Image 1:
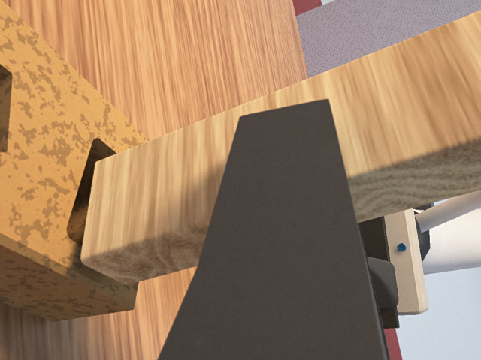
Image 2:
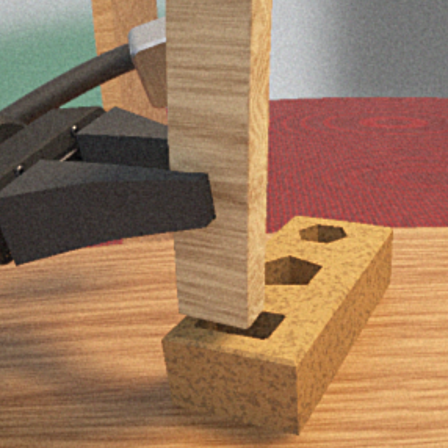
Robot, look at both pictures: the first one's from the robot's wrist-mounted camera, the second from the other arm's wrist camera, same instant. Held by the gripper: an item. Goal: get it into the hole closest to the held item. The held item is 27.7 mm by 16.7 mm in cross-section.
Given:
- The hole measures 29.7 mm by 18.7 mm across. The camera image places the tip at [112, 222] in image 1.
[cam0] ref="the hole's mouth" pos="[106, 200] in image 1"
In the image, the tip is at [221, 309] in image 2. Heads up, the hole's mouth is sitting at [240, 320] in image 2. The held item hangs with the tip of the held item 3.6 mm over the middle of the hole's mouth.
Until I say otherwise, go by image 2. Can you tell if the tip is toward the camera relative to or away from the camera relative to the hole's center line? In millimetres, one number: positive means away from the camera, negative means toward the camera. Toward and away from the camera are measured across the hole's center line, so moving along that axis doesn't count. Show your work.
Image 2: tip at [221, 309], hole at [240, 320]
Image 1: tip at [112, 222], hole at [106, 200]
Let g be the gap along the axis, d the offset away from image 2's camera, and s the offset to the right in image 2
s ≈ -6.3 mm
In image 2 it looks 4.7 mm out along the axis: 0.87 g + 0.5 d + 0.01 s = 4.7
In image 1 it looks -0.3 mm out along the axis: 0.76 g - 0.64 d + 0.13 s = -0.3
Solving: g = 3.5 mm, d = 3.4 mm
So: +3.4
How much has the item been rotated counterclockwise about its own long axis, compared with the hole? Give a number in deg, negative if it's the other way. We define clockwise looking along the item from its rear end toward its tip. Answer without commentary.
+3
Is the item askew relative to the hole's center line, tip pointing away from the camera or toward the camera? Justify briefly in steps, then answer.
Tip at [221, 309]
50 mm back along its center line: [218, 179]
If it were straight, that would be at [208, 177]
The difference has a component of 2.8 px toward the camera
At about 0.86 px/mm, that's 2.8 / 0.86 = 3.3 mm
Its rear end leans asin(3.3 / 50) = 4° that way, so its tip points away from the camera
So: away
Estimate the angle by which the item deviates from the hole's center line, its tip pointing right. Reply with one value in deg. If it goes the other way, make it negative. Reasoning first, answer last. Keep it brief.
Tip at [221, 309]
50 mm back along its center line: [218, 179]
If it were straight, that would be at [208, 177]
The difference has a component of 10.0 px right
At about 3.07 px/mm, that's 10.0 / 3.07 = 3.3 mm
Its rear end leans asin(3.3 / 50) = 4° that way, so its tip points left
So: -4
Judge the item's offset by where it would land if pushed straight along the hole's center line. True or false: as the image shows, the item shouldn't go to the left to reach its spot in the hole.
True
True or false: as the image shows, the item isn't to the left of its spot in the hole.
False
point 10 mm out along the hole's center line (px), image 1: [137, 191]
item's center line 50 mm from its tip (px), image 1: [304, 158]
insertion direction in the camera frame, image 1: [-0.88, 0.24, 0.41]
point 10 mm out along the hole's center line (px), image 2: [237, 296]
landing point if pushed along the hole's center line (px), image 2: [222, 317]
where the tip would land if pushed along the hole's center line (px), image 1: [101, 224]
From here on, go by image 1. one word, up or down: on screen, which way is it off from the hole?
down
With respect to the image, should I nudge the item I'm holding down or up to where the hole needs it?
up
